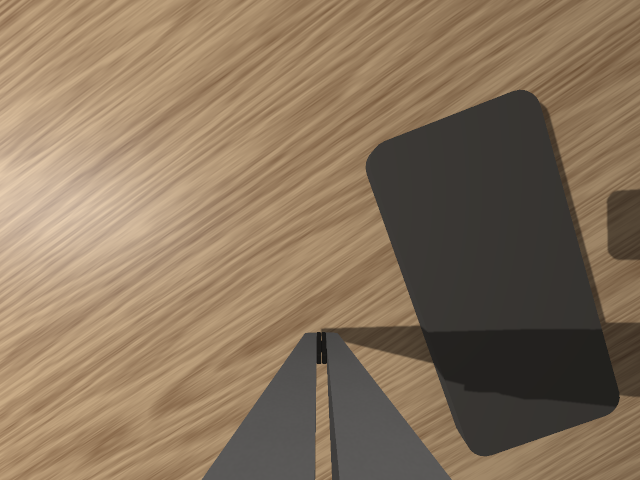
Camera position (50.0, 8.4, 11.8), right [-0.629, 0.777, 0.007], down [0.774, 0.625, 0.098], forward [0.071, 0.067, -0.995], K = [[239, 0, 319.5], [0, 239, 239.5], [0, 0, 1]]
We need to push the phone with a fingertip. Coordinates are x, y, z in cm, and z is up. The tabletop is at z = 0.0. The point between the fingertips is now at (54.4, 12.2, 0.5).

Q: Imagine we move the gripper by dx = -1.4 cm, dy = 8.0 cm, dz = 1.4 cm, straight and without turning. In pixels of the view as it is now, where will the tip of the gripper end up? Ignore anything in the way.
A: (479, 433)

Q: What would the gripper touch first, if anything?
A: Nothing

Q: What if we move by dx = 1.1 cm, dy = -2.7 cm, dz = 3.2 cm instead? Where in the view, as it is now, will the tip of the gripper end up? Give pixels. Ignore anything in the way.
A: (244, 357)
